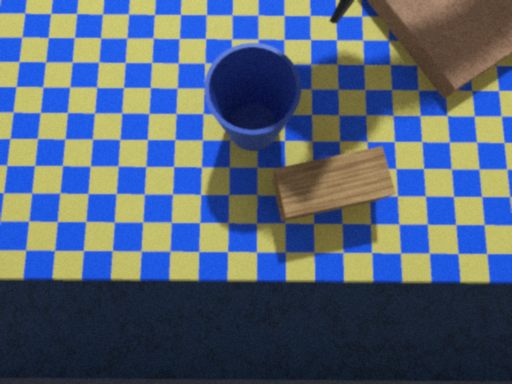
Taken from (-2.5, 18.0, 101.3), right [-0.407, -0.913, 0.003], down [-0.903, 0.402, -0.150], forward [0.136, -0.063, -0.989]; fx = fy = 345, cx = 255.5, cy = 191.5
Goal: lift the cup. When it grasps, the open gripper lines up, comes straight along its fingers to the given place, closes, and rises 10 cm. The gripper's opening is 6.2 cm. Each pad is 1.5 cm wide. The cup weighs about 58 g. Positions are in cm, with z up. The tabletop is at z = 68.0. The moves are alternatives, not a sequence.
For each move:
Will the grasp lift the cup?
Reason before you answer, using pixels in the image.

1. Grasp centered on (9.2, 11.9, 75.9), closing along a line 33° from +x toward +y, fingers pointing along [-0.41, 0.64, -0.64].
Open fingertips: (232, 55) and (298, 96)
Their height above the table: 7.9 cm
Way in: a finger hits the cup at (234, 46).
Answer: No.

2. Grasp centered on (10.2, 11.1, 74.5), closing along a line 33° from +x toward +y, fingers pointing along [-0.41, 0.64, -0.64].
Open fingertips: (236, 50) and (299, 88)
Their height above the table: 6.5 cm
Way in: clear.
The fingers overlap it by 1.5 cm from their tips.
They meet a corner or a slope.
That's too steep for friction to hold.
Answer: No.
